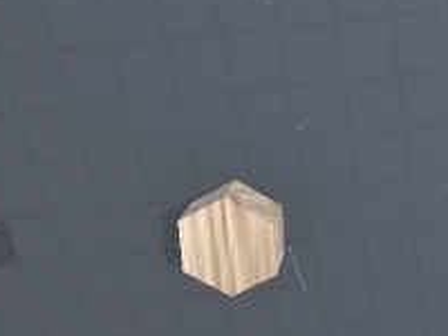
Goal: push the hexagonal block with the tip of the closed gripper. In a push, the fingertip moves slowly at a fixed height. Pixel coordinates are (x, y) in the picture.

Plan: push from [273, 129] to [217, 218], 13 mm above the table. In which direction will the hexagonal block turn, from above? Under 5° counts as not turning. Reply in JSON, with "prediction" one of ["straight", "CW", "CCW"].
{"prediction": "CCW"}

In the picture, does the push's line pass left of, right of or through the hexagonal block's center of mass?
Left of it

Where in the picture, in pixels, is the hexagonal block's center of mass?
[233, 238]

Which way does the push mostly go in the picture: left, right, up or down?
down
